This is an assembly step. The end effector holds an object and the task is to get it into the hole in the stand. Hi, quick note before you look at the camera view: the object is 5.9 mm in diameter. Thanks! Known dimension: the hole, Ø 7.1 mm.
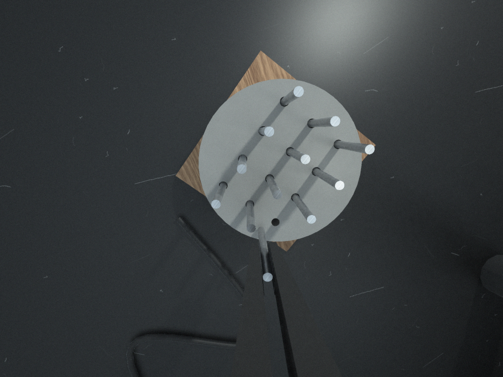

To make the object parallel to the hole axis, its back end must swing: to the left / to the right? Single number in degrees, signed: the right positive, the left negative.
0

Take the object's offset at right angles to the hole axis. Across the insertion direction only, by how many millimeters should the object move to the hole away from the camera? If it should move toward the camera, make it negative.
-3 mm

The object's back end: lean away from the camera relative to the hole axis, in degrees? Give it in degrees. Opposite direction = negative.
0

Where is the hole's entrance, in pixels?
x=275, y=222

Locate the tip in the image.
x=261, y=229

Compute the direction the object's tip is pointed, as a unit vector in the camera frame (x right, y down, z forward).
[-0.01, -0.23, 0.97]

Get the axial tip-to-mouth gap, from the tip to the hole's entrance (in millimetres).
3 mm

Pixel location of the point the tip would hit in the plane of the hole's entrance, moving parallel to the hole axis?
x=260, y=228
